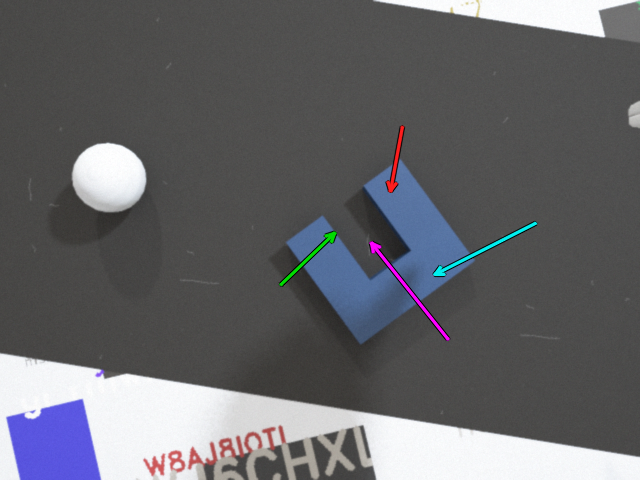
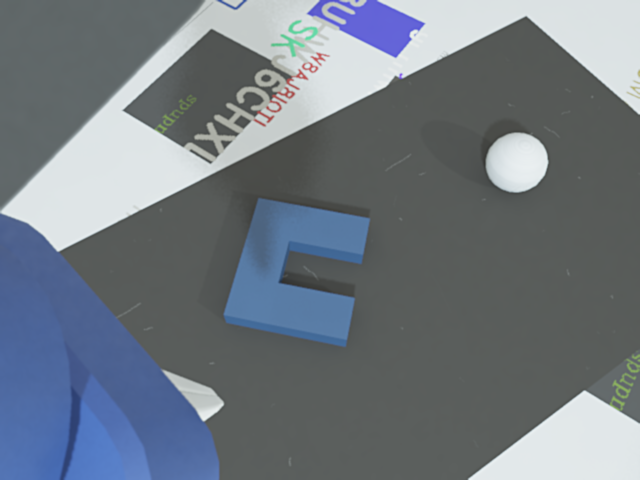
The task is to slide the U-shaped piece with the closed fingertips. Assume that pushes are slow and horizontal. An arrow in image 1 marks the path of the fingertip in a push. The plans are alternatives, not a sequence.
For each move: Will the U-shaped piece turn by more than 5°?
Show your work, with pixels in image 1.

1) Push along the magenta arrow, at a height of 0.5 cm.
Center of mass: (383, 256)
Path: (447, 338) to (371, 243)
The line of the push goes through the center of mass.
That leaves almost no lever to turn it.
Answer: No

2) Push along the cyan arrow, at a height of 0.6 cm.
Center of mass: (383, 256)
Path: (535, 223) to (435, 274)
Looking along the push, its line passes 2.1 cm left of the center of mass.
Pushing on the left turns it clockwise.
Answer: Yes

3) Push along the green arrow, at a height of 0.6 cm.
Center of mass: (383, 256)
Path: (281, 284) to (334, 233)
Looking along the push, its line passes 2.7 cm left of the center of mass.
Pushing on the left turns it clockwise.
Answer: Yes
